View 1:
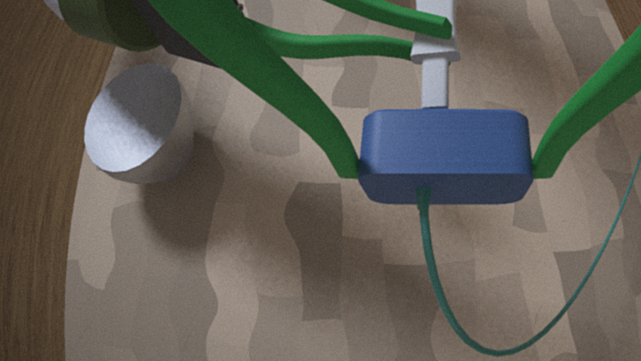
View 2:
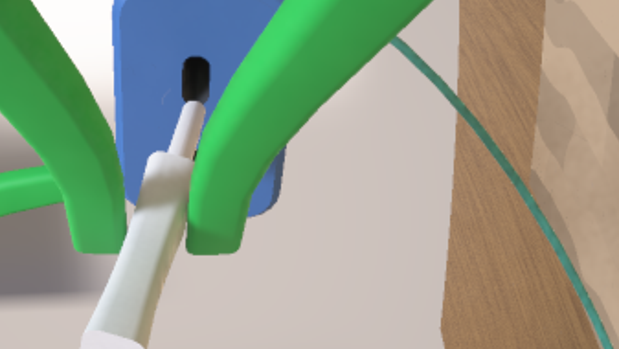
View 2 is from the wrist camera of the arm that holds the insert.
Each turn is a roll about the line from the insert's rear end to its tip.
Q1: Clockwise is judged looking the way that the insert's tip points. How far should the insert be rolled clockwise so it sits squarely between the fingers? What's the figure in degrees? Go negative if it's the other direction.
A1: -9
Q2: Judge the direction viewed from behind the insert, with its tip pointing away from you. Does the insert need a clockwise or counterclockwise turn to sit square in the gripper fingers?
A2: Counterclockwise
